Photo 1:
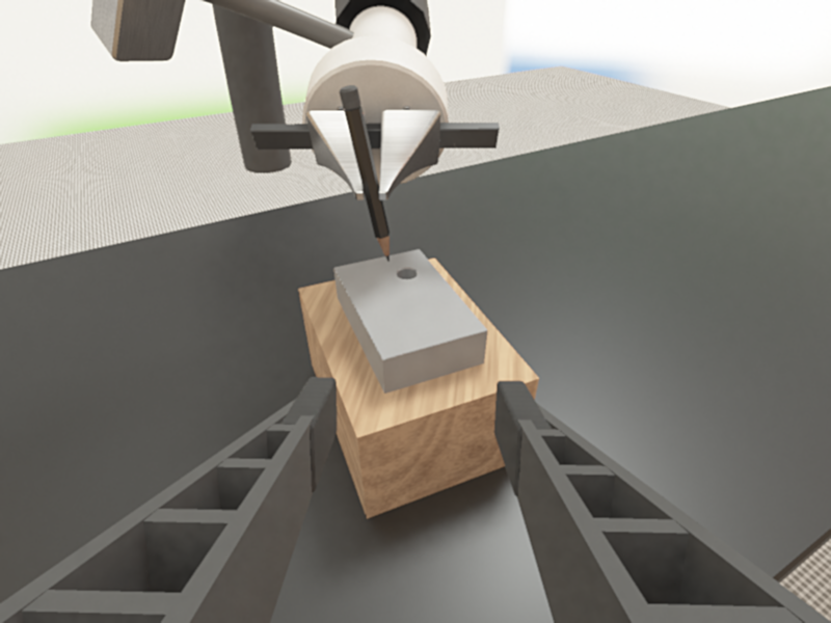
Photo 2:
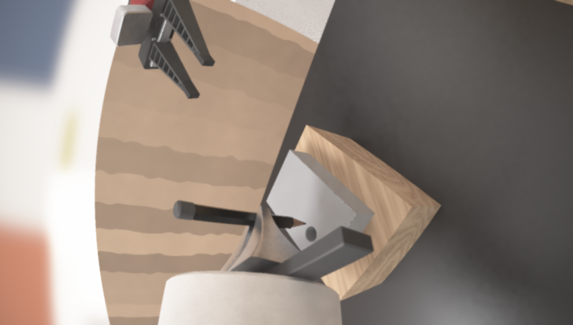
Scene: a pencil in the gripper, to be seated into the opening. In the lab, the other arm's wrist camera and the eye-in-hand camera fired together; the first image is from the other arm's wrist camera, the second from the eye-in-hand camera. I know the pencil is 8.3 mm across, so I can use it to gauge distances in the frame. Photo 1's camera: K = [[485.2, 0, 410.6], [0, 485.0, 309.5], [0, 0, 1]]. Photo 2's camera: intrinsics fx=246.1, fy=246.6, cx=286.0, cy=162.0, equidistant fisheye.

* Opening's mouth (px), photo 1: (406, 273)
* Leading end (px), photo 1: (388, 261)
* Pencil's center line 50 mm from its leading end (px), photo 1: (367, 172)
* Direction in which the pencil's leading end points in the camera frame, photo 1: [0.17, 0.79, 0.60]
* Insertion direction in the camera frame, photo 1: [0.01, 0.80, 0.60]
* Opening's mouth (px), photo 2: (310, 234)
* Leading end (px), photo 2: (305, 223)
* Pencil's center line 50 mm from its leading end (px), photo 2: (244, 218)
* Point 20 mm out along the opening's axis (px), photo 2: (288, 235)
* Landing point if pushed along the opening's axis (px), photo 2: (317, 223)
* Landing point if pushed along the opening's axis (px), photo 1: (389, 277)
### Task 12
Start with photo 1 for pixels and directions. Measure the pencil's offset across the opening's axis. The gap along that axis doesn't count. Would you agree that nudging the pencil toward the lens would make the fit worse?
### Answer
Yes
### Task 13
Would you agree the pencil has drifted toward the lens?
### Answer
Yes
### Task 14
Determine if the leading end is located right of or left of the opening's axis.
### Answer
Left
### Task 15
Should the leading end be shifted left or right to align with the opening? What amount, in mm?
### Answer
Right, 9.8 mm
